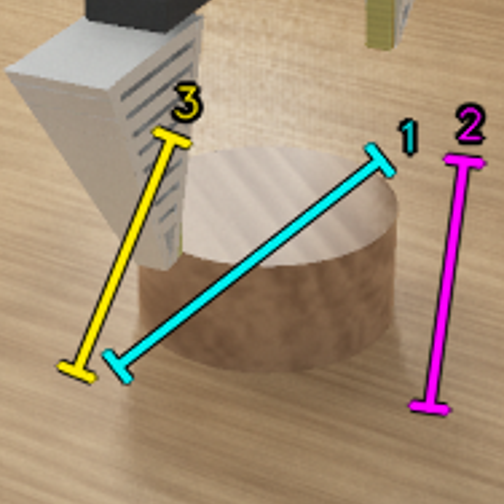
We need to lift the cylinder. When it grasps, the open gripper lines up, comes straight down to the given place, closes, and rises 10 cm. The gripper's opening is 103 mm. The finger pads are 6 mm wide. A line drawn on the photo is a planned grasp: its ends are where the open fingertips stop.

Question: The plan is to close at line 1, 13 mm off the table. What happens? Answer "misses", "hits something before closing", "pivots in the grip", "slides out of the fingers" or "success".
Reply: success
